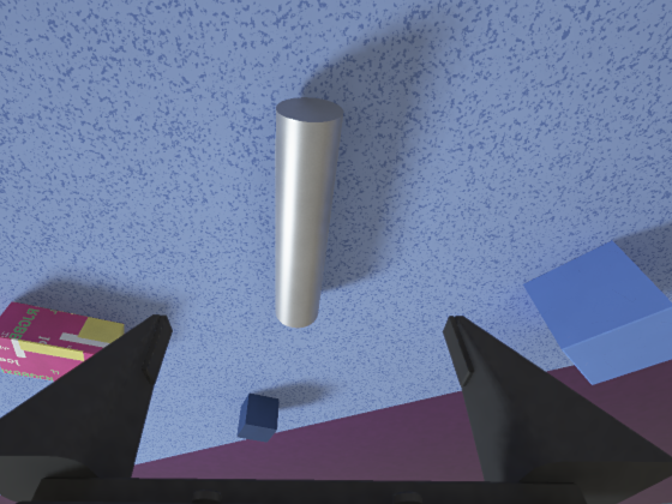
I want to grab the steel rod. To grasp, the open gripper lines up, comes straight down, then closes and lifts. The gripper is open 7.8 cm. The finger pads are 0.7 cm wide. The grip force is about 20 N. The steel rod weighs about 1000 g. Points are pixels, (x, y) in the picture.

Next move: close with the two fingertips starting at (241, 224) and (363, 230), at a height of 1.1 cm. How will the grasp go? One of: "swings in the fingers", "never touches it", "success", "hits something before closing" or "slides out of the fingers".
success
